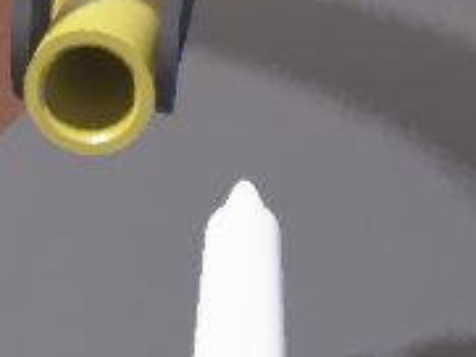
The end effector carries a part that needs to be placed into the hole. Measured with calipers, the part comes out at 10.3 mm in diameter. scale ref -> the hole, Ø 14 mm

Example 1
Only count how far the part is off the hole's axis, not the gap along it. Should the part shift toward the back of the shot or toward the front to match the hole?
Toward the front
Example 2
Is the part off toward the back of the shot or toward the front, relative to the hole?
Toward the back
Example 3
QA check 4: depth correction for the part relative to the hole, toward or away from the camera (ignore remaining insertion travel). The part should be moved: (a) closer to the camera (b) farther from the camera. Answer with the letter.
a
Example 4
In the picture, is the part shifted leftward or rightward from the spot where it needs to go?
It's shifted rightward.
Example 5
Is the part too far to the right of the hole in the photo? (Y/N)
Y
